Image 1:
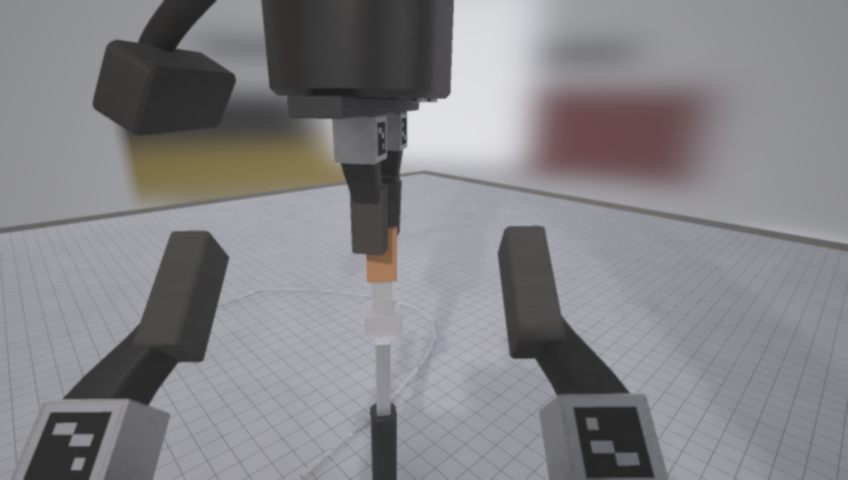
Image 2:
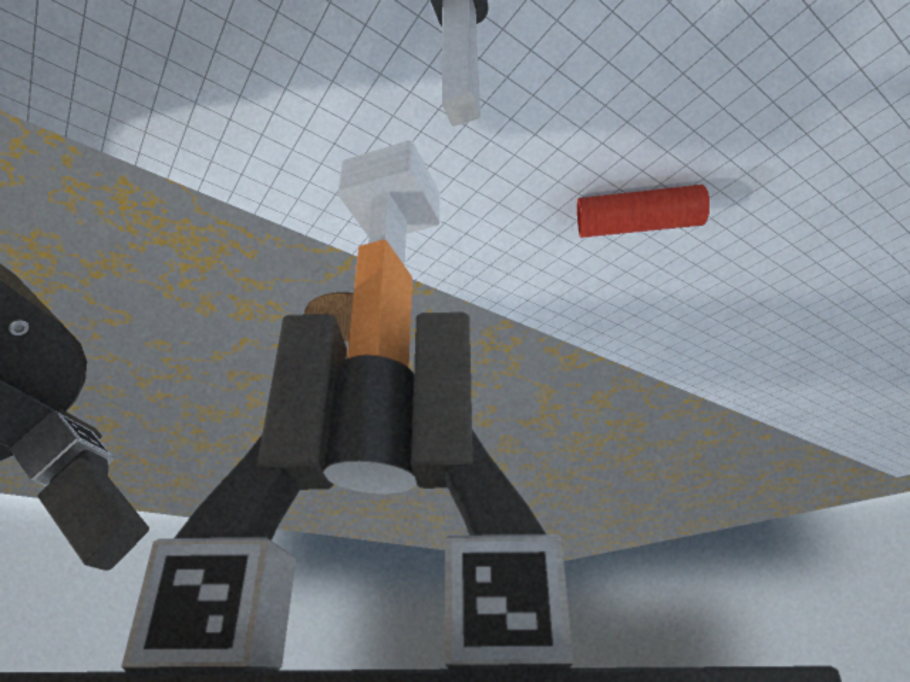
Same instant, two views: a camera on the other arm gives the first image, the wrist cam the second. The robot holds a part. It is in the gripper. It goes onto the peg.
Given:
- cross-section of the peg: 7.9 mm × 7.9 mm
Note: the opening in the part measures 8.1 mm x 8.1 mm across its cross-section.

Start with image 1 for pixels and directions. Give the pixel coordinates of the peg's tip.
[382, 340]
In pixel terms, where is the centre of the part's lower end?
[382, 326]
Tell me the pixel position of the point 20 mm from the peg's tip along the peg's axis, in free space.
[382, 308]
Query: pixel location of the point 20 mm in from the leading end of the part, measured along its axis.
[381, 289]
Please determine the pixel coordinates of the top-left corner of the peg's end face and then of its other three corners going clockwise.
[374, 337], [388, 336], [390, 344], [375, 345]
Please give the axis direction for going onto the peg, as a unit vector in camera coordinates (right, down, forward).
[-0.01, 0.94, 0.33]
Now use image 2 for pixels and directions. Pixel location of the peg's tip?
[461, 109]
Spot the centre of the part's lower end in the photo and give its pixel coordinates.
[392, 178]
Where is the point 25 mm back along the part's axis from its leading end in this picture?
[386, 261]
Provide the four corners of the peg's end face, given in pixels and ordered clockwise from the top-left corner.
[440, 101], [471, 91], [481, 117], [451, 127]
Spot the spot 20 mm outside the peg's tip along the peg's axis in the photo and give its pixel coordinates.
[462, 166]
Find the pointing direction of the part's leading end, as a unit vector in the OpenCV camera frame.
[-0.01, -0.86, 0.51]
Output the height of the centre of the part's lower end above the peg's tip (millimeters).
19
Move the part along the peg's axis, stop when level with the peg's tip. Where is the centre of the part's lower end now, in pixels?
[395, 126]
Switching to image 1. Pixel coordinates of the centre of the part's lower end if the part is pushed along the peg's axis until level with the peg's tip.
[382, 358]
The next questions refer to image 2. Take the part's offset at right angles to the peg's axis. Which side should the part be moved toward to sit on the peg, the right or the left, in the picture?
right
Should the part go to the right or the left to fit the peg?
It should go to the right.
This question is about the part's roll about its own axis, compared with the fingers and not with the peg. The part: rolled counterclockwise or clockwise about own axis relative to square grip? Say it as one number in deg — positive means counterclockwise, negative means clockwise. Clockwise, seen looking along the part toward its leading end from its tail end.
18.9
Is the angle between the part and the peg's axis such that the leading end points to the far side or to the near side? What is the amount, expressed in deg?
0.0°
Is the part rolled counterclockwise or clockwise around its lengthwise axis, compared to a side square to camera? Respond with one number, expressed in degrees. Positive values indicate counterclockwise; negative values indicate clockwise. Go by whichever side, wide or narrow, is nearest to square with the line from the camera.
28.3
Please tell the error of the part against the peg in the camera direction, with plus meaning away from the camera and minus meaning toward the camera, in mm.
+6 mm
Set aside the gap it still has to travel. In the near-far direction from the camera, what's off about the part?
It's too far from the camera.
